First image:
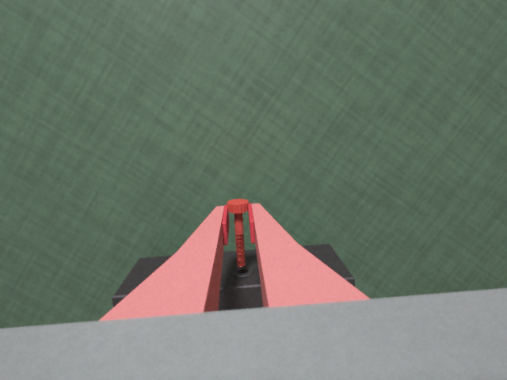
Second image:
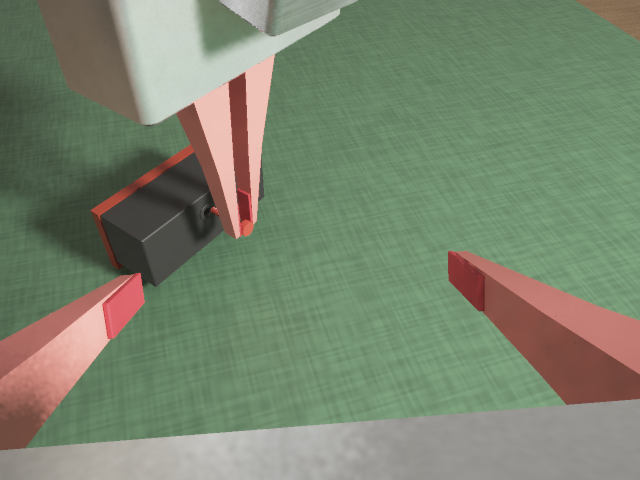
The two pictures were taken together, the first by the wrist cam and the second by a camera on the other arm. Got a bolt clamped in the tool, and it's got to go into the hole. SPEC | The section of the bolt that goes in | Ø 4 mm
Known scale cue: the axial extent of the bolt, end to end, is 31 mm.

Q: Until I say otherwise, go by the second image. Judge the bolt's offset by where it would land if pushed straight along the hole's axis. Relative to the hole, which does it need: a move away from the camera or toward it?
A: away
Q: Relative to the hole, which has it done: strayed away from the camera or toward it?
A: toward
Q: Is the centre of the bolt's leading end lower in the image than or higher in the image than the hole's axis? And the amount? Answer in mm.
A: Higher, 3 mm
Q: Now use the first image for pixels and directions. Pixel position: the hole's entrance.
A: (242, 270)
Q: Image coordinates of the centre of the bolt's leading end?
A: (241, 264)
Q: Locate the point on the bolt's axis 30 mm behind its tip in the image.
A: (237, 203)
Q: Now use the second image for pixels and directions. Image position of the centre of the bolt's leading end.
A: (212, 209)
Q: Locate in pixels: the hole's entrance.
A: (207, 212)
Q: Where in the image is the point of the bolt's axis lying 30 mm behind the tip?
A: (247, 228)
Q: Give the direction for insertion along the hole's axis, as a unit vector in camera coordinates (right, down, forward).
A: [-0.82, -0.43, 0.39]
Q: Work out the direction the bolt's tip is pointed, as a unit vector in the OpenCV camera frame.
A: [-0.80, -0.42, 0.42]
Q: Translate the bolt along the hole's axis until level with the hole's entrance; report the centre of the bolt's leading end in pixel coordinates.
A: (206, 206)
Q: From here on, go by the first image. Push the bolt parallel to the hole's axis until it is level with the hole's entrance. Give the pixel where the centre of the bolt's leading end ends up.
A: (241, 275)
